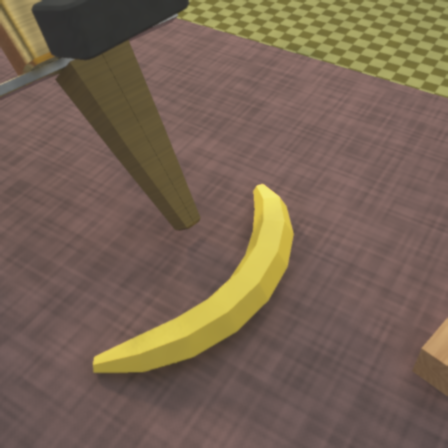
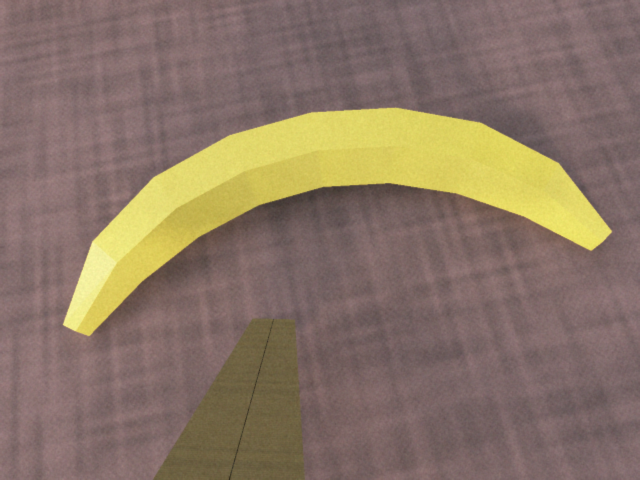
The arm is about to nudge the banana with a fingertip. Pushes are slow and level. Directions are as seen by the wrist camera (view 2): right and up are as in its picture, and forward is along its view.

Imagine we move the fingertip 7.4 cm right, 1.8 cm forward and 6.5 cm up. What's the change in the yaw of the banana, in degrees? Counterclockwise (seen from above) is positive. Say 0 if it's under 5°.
19

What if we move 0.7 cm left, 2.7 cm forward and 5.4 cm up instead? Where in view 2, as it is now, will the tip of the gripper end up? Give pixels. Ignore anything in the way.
(262, 163)

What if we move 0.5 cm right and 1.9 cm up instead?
(293, 271)

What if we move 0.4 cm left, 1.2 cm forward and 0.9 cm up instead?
(266, 301)
